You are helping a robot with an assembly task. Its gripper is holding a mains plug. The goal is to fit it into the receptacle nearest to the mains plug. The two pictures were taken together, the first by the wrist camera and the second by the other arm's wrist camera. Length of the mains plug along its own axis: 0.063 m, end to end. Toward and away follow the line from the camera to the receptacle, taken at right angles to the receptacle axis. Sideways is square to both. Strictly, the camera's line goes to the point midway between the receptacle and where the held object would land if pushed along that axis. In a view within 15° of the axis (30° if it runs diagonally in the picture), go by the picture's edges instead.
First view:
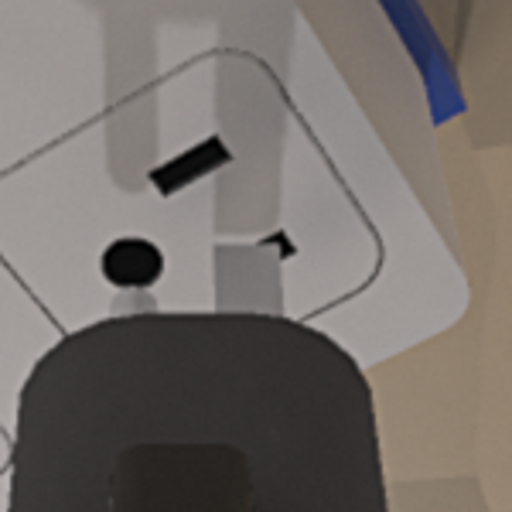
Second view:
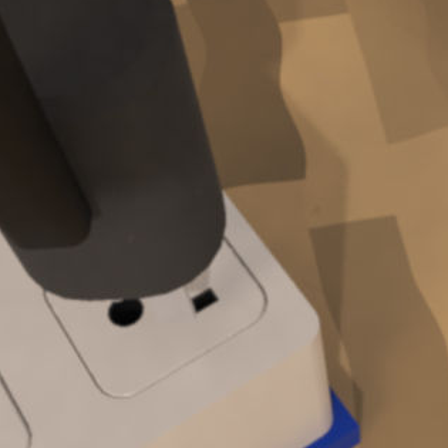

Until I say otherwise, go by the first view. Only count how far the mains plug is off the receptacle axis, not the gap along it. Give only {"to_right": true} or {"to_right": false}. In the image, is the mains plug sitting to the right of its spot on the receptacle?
{"to_right": true}
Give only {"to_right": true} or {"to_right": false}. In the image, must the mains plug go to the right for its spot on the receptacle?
{"to_right": false}
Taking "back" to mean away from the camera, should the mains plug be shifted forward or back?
forward
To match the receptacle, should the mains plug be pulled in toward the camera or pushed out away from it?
Pulled in
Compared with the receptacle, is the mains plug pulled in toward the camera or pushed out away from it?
Pushed out
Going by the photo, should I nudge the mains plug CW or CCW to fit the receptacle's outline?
Nudge it 32.1° CCW.
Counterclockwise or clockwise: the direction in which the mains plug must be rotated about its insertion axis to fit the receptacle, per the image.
counterclockwise
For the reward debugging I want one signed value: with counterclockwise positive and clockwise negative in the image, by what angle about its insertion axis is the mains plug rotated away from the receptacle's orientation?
-32.1°
